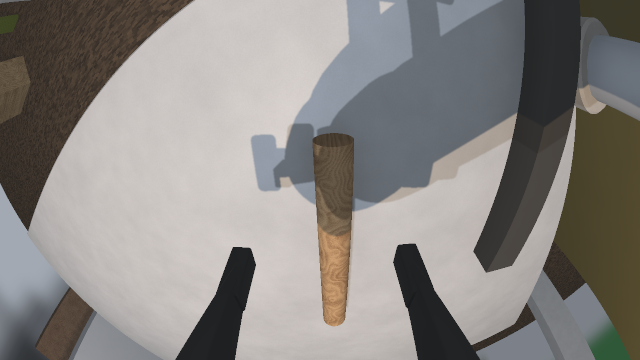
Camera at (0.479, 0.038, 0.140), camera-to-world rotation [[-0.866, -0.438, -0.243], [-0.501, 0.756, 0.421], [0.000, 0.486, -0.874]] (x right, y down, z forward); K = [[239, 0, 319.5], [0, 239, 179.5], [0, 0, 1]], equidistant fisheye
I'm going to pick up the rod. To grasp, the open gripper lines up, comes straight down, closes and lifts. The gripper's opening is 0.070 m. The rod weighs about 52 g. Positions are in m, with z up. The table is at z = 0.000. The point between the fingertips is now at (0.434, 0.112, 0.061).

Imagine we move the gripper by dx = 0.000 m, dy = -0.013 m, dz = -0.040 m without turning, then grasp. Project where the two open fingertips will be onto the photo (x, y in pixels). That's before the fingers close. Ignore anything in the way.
(276, 196) and (392, 193)

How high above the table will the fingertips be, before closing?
0.022 m

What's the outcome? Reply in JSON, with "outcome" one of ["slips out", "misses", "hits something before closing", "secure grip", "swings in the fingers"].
{"outcome": "slips out"}

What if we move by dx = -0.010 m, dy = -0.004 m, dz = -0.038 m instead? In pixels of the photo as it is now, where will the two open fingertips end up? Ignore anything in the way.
(284, 213) and (396, 210)

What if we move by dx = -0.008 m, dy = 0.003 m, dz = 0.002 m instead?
(266, 269) and (404, 265)

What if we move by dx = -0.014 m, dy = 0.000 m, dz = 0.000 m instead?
(278, 266) and (413, 261)
